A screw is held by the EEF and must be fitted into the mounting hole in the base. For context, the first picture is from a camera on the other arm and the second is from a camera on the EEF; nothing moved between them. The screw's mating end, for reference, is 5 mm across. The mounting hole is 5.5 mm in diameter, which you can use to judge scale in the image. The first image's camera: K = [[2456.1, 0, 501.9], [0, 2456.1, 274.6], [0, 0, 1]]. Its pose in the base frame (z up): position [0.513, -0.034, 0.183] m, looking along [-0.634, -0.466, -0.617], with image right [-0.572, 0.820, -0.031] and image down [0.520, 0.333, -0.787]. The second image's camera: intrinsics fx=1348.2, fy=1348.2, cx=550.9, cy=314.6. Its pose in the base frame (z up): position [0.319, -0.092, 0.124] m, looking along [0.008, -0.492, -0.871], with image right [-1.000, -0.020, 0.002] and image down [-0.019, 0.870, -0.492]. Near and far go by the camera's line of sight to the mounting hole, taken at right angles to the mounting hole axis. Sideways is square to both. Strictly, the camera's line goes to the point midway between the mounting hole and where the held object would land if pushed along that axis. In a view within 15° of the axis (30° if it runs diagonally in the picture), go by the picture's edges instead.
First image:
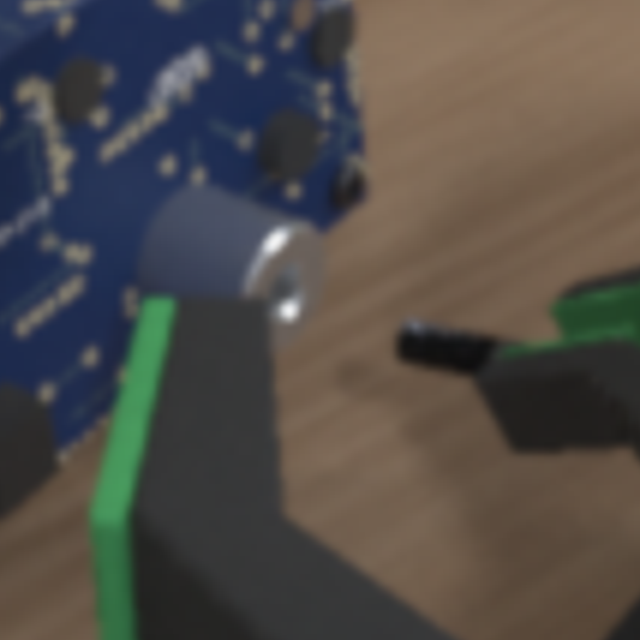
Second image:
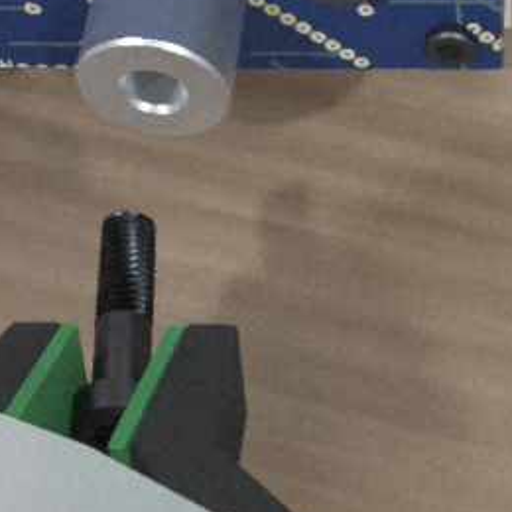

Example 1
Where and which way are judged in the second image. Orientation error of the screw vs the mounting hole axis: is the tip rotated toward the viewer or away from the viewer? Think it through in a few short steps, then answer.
If it were straight, the screw would be seen about 59° from end-on
It's seen about 51° from end-on
Its back end leans 59 - 51 = 8° toward the viewer, so its tip points away from the viewer
So: away
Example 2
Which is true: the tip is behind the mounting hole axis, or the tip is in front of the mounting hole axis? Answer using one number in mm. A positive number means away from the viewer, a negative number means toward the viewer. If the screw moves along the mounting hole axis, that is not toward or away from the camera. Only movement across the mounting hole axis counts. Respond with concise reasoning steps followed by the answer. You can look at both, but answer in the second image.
The second image: tip at [129, 226], mounting hole at [153, 92]
The first image: tip at [404, 341], mounting hole at [287, 291]
Let g be the gap along the axis, d the offset away from the second image's camera, and s the offset to the right in the second image
s ≈ 0.1 mm
In the second image it looks 12.5 mm out along the axis: 0.8 g + 0.6 d = 12.5
In the first image it looks 0.1 mm across the axis (down is positive): 0.9 d - 0.44 s = 0.1
Solving: g = 15.5 mm, d = 0.2 mm
So: 0.2
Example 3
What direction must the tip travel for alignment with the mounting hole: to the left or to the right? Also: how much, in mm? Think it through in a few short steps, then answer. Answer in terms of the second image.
Tip at [129, 226], mounting hole at [153, 92]
Gap along the axis ≈ 15.5 mm
Pushed straight in, it lands at [154, 93]
Its miss has a component of 1.3 px to the right
Scale that way ≈ 10.69 px/mm
Offset = 1.3 / 10.69 = 0.1 mm
So: left, 0.1 mm
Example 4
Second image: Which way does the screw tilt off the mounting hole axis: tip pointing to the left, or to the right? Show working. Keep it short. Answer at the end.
Tip at [129, 226]
20 mm back along its center line: [119, 409]
If it were straight, that would be at [91, 422]
The difference has a component of 24.7 px to the right
At about 12.36 px/mm, that's 24.7 / 12.36 = 2.0 mm
Its back end leans asin(2.0 / 20) = 6° that way, so its tip points to the left
So: left
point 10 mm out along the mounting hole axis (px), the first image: [361, 322]
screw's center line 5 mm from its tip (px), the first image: [446, 349]
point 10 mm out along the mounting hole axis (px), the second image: [137, 175]
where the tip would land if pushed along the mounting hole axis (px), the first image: [287, 292]
